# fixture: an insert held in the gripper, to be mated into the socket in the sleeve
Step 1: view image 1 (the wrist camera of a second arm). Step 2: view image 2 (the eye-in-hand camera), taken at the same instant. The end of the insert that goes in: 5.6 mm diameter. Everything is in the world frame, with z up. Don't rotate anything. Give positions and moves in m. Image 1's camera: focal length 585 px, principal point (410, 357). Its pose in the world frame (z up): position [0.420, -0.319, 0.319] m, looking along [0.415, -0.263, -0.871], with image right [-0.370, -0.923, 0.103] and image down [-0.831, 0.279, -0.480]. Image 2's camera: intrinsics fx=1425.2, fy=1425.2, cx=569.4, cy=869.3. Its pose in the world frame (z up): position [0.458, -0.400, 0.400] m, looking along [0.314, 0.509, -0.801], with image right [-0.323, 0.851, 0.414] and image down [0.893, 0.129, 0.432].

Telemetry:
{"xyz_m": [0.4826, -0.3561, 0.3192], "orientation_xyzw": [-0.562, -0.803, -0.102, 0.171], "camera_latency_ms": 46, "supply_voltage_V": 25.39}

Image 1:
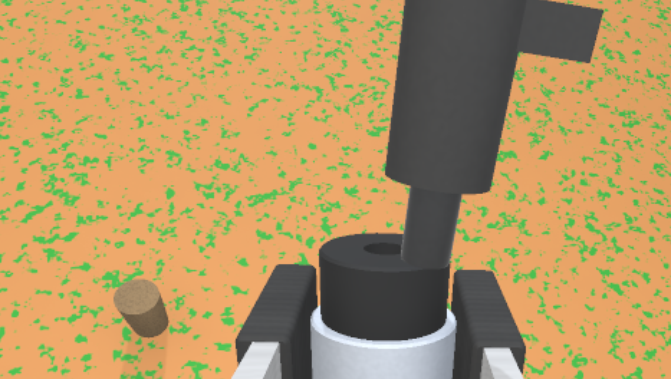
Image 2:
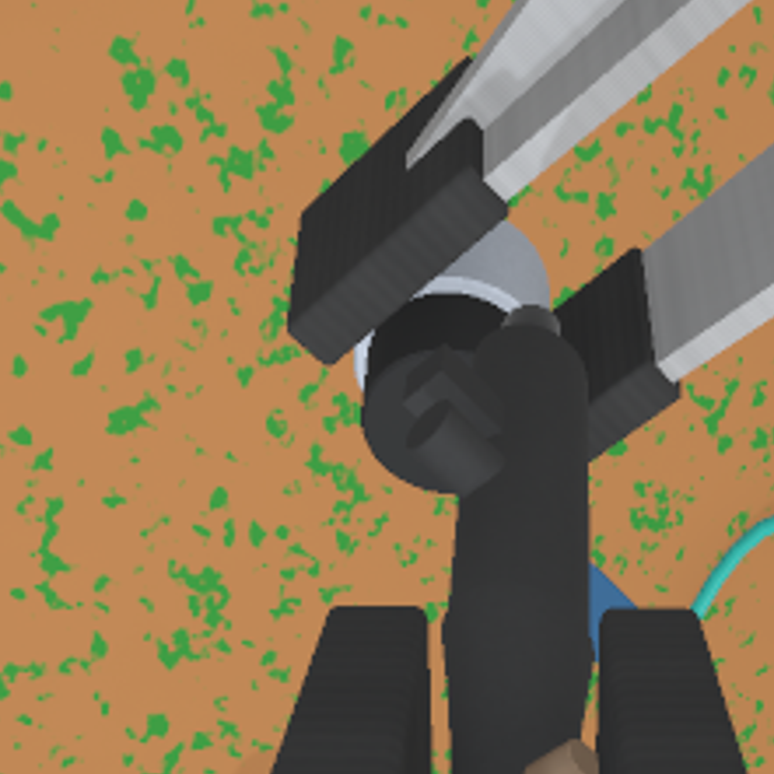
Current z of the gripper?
0.3192 m
